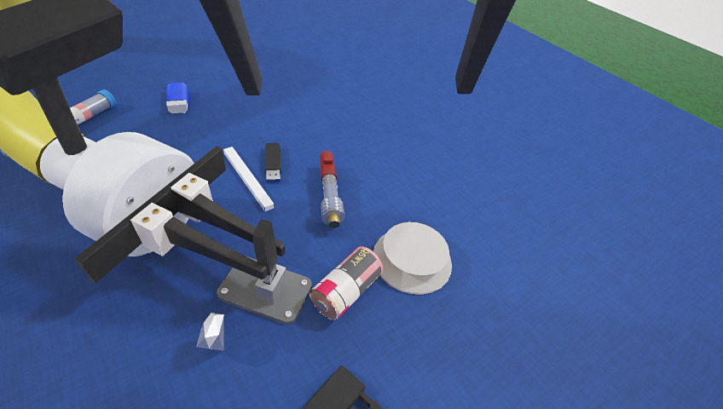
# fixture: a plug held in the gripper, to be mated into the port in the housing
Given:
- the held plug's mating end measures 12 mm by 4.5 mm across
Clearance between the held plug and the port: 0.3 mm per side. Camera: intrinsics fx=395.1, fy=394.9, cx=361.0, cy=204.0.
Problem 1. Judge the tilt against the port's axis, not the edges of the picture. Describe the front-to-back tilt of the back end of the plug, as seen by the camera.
Leaning toward the camera
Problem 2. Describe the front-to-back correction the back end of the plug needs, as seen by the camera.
Leaning away from the camera
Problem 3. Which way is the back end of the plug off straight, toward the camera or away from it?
Toward the camera, by 2°.
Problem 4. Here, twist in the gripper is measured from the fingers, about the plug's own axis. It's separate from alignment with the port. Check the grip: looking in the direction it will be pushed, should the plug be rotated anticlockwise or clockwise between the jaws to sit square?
It should be rotated clockwise between the jaws.
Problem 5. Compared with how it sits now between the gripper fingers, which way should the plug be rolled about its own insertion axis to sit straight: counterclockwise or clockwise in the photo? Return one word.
clockwise
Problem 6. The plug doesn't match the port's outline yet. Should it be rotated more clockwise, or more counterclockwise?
It should be rotated more clockwise.
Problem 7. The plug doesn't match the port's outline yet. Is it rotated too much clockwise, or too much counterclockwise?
It's rotated too much counterclockwise.
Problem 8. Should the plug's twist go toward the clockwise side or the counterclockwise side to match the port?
clockwise
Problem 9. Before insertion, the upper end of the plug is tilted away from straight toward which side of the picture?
Left
